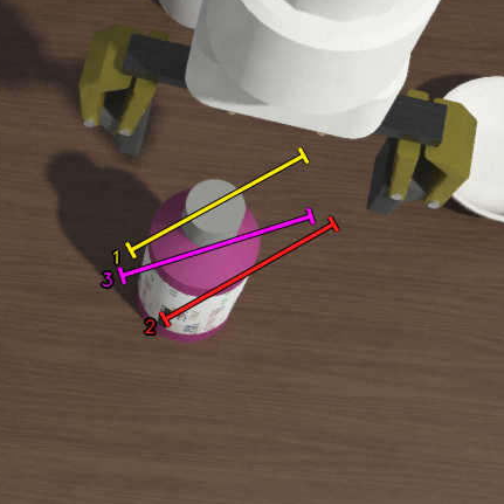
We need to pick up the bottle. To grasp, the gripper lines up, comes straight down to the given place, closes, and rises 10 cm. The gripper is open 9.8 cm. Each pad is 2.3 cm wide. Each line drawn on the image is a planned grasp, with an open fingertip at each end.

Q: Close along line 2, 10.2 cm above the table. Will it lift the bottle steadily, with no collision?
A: No
